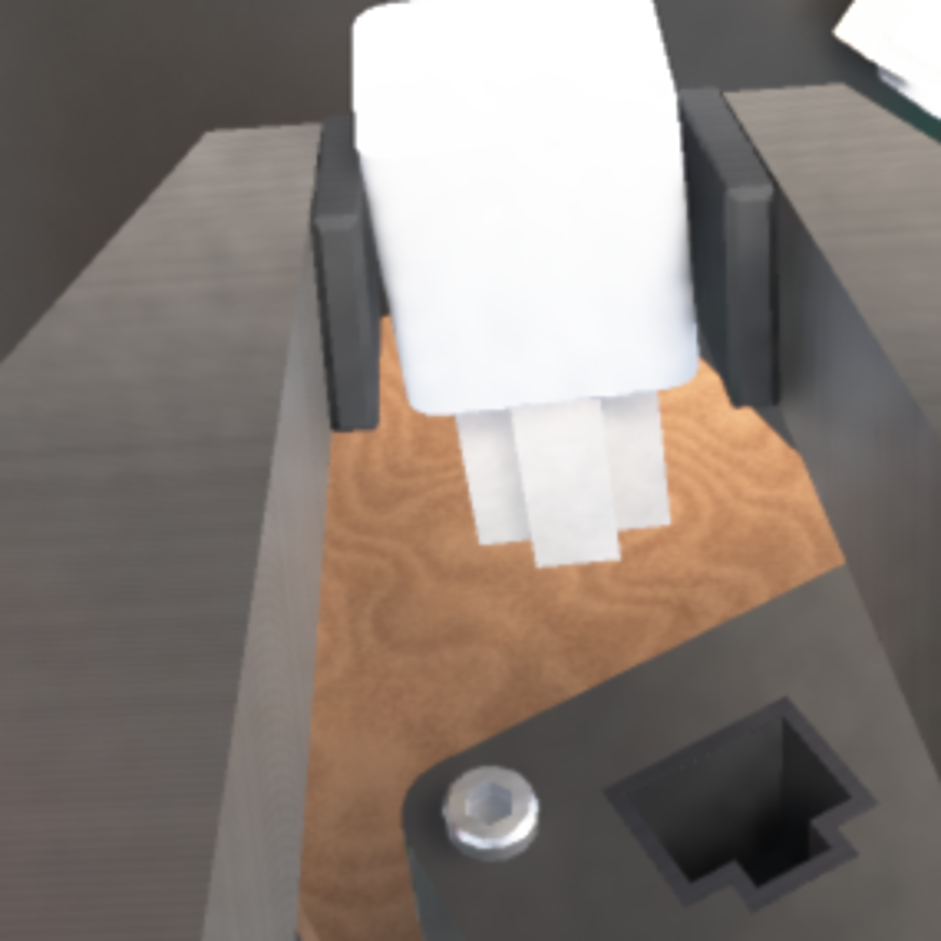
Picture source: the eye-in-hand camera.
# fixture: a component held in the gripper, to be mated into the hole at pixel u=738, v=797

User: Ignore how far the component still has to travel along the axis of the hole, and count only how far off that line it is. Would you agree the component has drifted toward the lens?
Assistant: No

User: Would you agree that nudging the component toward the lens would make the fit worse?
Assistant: No

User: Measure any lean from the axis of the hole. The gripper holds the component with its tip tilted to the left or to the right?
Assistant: The tip is tilted to the right.

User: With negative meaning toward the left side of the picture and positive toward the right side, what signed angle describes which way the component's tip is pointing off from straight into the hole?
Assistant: +3°

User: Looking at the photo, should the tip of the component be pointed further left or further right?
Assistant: It should be pointed further left.

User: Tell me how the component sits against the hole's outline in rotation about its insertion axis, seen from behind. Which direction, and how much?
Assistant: Clockwise, 26 degrees

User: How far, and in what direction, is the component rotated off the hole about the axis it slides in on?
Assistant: 26 degrees clockwise

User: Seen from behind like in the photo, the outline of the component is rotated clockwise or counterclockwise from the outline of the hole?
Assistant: clockwise

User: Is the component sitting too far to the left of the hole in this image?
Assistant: Yes

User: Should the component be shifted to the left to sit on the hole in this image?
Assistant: No
